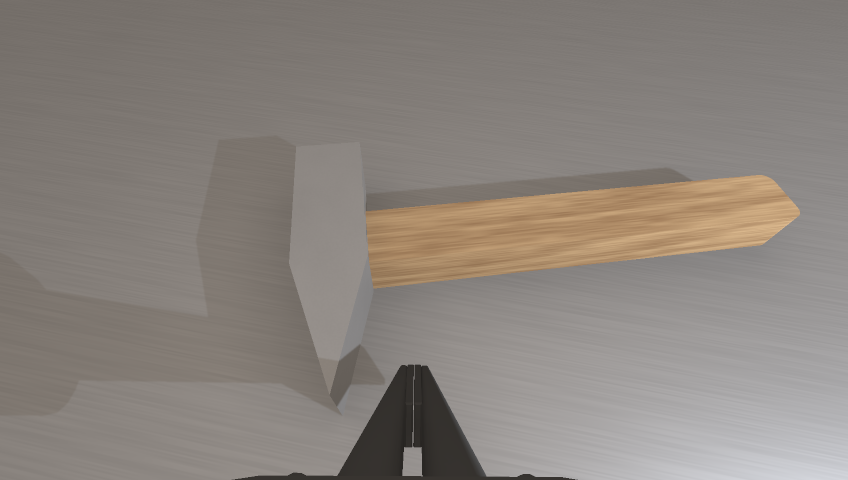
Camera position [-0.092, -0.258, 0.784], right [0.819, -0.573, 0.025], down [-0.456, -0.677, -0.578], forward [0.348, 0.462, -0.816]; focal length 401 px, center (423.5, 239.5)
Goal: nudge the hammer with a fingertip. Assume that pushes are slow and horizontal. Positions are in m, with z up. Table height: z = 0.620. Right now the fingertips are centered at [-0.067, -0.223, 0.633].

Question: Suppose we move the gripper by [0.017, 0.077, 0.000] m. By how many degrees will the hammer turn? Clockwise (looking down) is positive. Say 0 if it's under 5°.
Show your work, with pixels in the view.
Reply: The push goes from [413, 381] to [351, 223].
In the view, it goes mostly up.
The center of mass is at [360, 240].
The push's line passes through the center of mass.
Pushing up, through the center of mass, slides it with almost no turn.
Answer: 0

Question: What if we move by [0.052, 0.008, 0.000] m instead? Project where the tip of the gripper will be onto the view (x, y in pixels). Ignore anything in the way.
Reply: [504, 295]
